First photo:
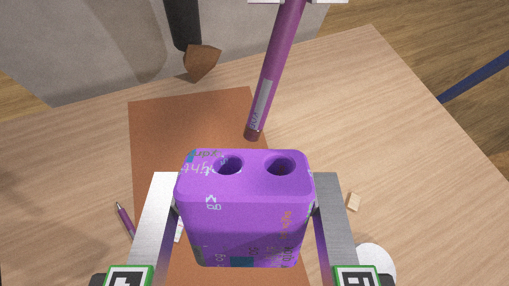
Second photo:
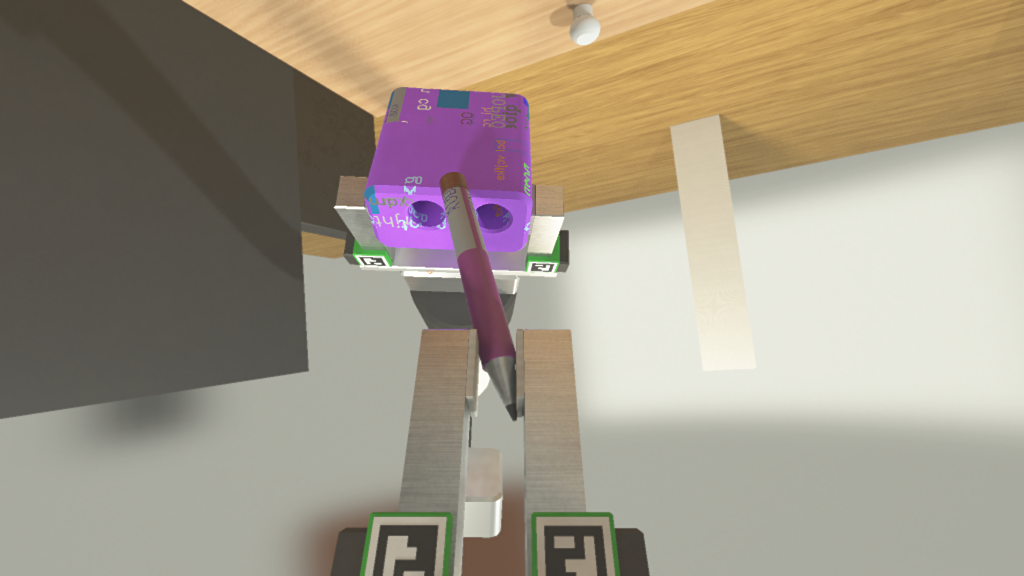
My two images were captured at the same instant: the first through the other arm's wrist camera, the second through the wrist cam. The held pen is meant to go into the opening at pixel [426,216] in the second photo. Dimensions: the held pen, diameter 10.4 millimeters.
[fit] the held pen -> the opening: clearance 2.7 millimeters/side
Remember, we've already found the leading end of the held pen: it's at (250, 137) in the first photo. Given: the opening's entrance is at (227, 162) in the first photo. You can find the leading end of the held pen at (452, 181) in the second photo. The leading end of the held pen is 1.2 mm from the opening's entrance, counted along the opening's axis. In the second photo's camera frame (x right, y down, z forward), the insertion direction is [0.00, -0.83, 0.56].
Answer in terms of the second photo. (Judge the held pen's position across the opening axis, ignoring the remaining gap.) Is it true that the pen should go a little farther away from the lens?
Yes

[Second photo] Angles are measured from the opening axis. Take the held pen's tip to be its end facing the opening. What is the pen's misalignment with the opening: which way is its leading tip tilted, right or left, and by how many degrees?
Left, 14 degrees

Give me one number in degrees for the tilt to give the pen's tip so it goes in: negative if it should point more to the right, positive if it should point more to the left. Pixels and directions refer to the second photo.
-14°

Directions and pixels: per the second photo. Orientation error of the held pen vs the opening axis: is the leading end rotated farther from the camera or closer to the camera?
Farther
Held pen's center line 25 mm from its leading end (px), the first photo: (262, 101)
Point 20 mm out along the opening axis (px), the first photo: (224, 132)
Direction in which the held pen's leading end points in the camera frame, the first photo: [-0.26, 0.78, 0.58]
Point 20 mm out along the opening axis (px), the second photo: (420, 253)
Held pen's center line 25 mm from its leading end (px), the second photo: (464, 228)
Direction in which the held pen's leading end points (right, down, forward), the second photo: [-0.25, -0.79, 0.56]
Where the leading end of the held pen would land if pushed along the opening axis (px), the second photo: (452, 178)
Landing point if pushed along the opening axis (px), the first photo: (250, 139)
